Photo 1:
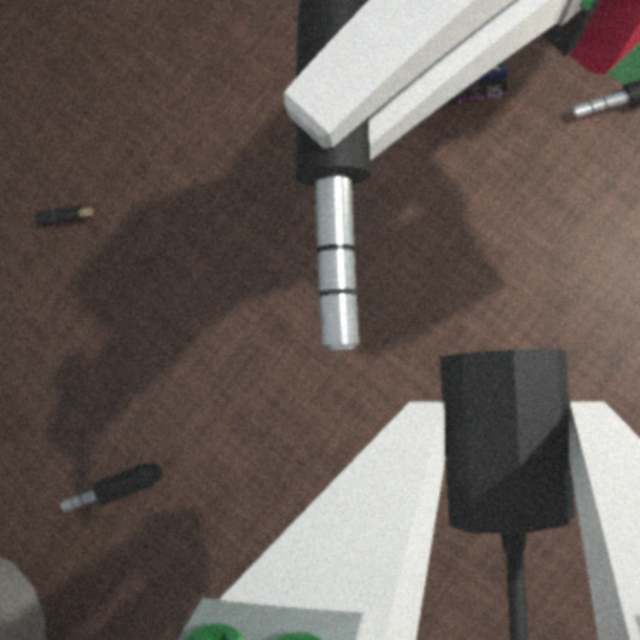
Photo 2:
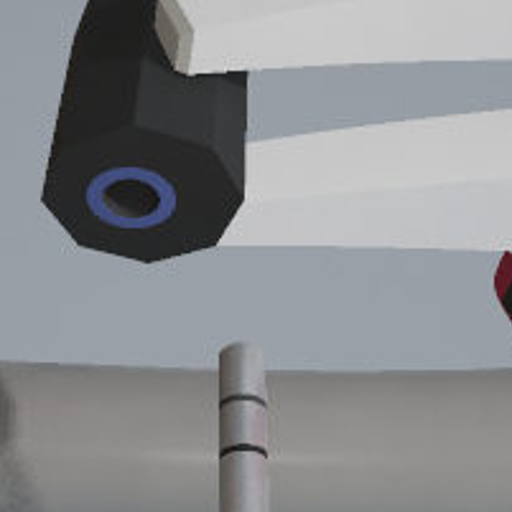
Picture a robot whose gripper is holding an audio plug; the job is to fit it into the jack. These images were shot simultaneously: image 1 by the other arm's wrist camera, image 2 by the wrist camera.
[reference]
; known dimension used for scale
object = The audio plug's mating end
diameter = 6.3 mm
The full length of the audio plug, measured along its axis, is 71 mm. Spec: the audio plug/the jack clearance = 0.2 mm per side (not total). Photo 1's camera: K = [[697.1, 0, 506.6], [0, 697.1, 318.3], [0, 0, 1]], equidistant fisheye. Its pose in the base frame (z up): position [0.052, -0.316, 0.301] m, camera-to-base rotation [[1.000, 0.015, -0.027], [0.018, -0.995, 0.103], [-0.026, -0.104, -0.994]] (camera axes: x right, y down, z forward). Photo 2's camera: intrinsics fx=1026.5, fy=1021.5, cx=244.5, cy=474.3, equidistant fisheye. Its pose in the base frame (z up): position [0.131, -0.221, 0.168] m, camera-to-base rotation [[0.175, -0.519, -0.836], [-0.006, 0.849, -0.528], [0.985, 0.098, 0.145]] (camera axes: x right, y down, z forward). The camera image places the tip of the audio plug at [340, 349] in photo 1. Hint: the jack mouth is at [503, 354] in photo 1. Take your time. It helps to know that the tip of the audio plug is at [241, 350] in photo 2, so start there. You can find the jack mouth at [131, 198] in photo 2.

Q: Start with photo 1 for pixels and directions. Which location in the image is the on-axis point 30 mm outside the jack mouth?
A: [494, 200]
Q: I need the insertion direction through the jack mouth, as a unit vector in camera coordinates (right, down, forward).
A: [0.06, 0.99, -0.10]
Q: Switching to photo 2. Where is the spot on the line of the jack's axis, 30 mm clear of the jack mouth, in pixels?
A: [107, 417]
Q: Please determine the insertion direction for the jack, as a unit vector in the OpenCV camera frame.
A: [0.02, -0.89, 0.47]
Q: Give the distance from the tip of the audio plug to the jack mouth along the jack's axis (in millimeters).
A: 1.2
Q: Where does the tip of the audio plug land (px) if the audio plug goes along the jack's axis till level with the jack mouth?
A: [241, 343]
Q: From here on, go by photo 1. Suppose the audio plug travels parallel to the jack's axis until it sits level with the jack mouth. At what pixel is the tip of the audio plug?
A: [340, 357]
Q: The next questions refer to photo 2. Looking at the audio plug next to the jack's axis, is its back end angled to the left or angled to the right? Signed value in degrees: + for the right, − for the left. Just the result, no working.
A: 2
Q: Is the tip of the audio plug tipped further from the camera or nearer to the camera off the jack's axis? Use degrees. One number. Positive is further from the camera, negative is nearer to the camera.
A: -1
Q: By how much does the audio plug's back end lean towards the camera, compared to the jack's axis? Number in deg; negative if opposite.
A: -1
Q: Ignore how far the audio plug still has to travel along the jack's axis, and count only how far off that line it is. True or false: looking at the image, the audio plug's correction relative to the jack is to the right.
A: False
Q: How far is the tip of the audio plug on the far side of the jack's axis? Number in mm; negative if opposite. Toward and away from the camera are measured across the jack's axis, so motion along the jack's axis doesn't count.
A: 28.3
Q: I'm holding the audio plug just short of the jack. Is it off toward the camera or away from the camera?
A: It's off away from the camera.
